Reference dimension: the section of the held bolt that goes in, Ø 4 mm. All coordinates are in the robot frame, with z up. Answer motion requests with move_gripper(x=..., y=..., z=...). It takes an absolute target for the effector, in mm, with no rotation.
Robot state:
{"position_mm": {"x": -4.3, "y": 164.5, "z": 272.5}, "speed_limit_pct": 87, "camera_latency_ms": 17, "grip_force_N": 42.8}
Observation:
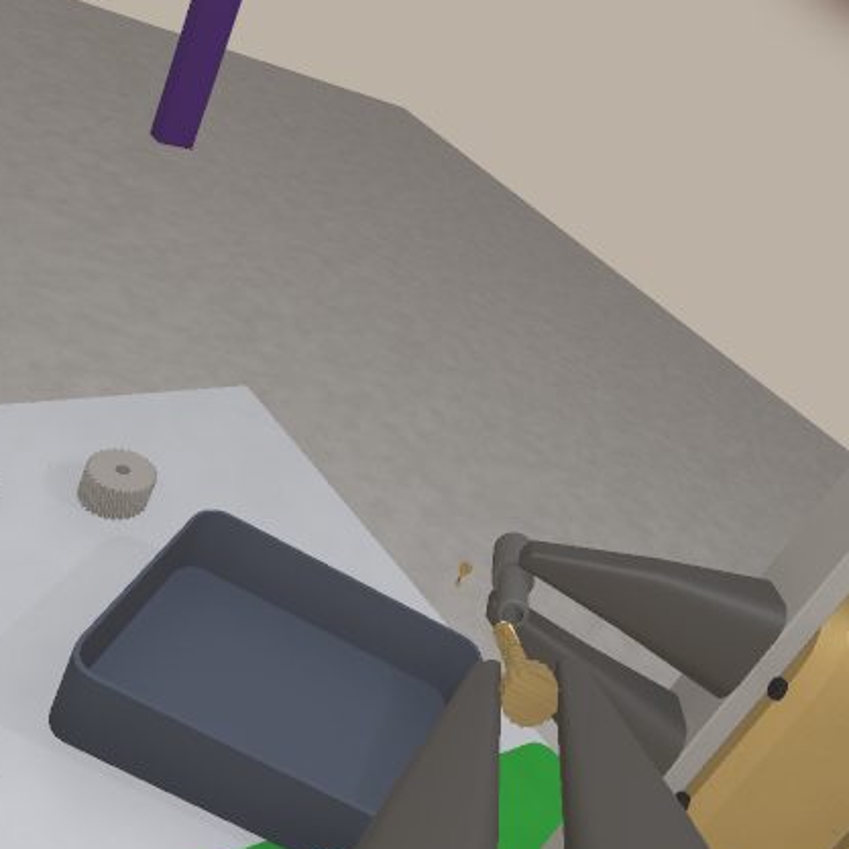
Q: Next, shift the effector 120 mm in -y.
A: move_gripper(x=-4.3, y=44.5, z=272.5)
